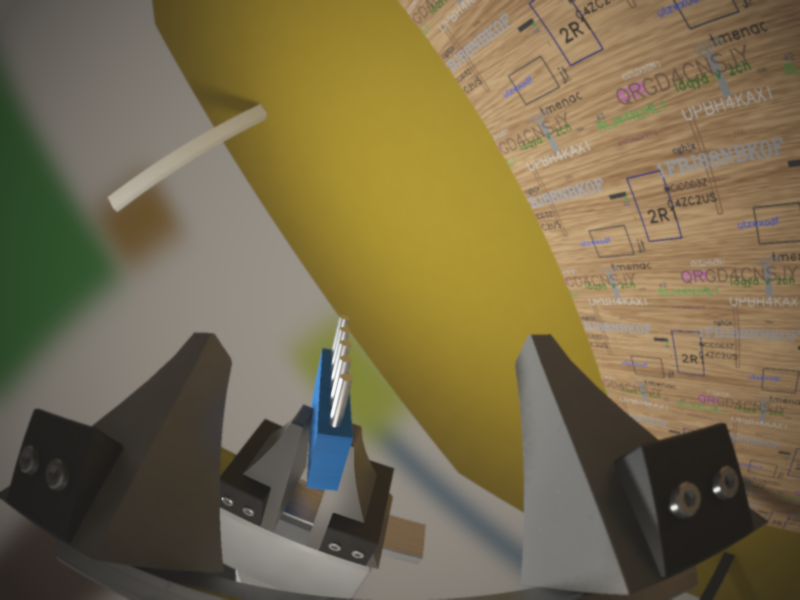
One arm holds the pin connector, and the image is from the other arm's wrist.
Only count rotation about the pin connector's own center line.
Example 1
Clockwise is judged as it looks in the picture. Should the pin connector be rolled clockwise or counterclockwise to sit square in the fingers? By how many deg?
17 deg clockwise
